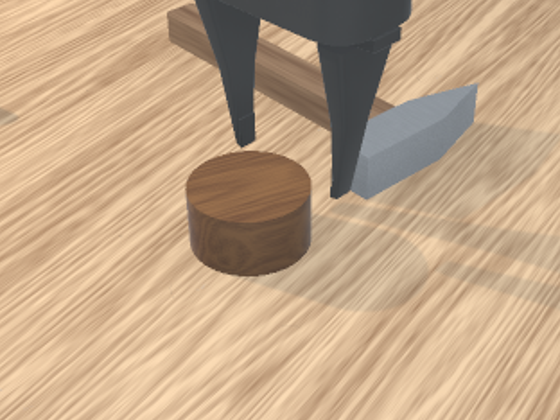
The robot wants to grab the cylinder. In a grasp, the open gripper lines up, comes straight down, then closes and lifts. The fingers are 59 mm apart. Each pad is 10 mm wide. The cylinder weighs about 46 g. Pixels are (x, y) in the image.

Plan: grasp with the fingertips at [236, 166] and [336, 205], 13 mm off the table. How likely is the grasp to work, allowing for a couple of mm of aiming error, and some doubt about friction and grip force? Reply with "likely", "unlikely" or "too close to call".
unlikely
